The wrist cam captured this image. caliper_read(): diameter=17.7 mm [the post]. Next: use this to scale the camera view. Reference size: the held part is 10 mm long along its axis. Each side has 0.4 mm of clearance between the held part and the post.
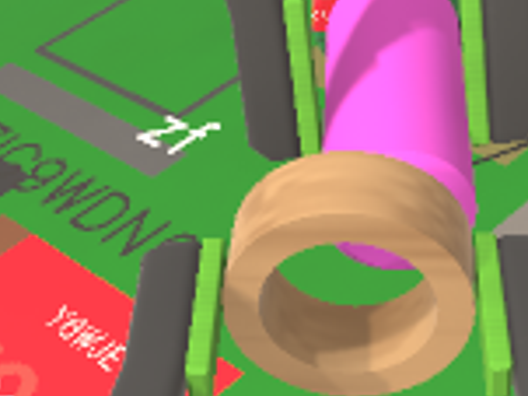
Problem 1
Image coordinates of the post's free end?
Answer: [398, 223]
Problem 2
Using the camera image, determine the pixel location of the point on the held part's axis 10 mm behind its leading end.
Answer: [348, 308]
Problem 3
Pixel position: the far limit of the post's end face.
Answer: [398, 269]
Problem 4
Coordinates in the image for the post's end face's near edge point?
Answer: [398, 174]
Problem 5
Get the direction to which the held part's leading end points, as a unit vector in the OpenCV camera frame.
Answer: [0.05, -0.62, 0.78]
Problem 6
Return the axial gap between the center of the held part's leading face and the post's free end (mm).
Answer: 5.0
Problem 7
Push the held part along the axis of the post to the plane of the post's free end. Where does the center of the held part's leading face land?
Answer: [352, 214]
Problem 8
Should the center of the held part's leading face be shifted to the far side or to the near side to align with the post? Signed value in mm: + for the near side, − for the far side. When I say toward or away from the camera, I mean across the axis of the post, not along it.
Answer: -1.3
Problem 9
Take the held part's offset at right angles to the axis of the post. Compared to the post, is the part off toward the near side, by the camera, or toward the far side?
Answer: Toward the near side, 1.3 mm.
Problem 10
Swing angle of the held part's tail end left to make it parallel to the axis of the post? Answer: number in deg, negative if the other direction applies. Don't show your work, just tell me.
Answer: -2.4
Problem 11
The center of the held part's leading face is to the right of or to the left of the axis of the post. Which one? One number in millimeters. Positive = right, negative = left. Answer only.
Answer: -5.1
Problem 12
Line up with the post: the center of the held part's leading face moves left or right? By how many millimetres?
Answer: 5.1 mm right
